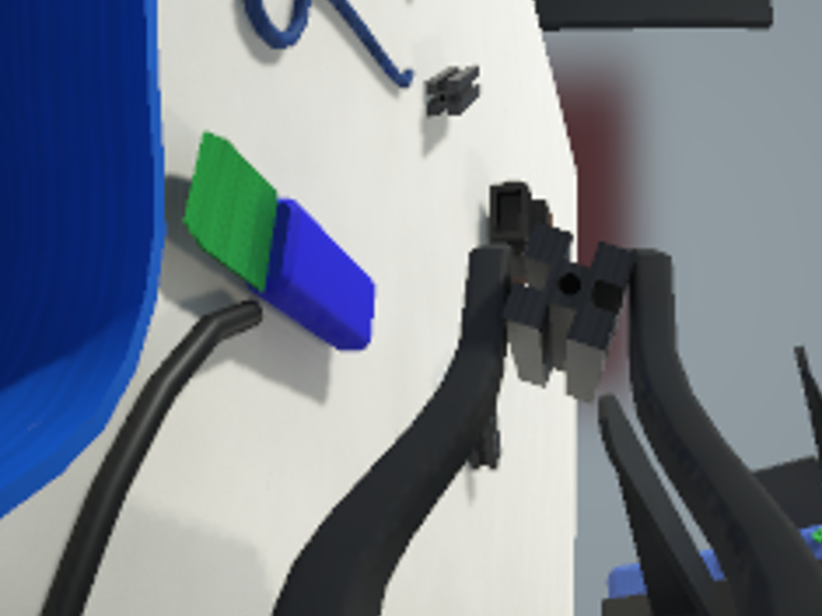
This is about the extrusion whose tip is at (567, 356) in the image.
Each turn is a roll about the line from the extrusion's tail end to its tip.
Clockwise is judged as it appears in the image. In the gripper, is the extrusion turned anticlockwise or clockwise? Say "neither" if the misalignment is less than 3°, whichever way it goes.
Clockwise
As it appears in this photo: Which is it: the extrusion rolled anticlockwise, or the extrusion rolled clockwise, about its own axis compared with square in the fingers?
Clockwise
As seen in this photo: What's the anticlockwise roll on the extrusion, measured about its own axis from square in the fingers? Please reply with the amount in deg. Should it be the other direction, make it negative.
-16.5
